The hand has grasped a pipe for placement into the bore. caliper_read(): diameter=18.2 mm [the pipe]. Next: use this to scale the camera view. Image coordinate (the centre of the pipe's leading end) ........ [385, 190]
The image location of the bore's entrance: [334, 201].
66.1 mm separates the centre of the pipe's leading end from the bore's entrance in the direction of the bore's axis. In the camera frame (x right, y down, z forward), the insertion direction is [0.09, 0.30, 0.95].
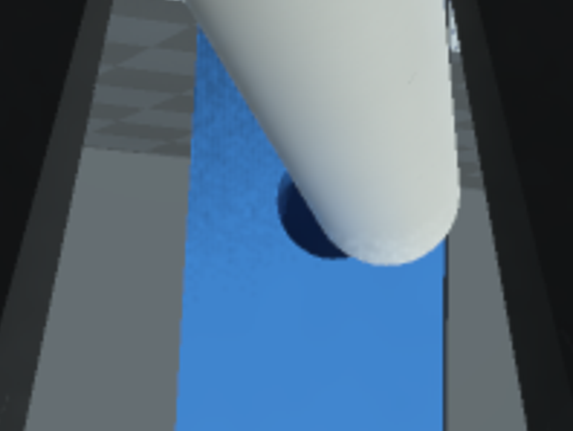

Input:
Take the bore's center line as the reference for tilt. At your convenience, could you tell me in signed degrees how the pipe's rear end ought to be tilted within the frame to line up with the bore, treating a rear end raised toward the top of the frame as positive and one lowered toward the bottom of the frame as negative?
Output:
-2.8°

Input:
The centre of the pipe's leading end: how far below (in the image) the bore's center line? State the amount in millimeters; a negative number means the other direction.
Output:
6.8

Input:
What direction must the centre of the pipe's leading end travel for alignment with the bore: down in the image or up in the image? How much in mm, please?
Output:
6.8 mm up

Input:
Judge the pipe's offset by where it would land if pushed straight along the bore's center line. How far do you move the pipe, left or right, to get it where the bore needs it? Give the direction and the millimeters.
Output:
6.9 mm left
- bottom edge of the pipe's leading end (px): [387, 265]
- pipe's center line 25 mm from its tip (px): [372, 150]
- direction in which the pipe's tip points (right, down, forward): [0.17, 0.34, 0.92]
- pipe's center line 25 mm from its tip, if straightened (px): [389, 161]
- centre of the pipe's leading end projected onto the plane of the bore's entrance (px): [377, 242]
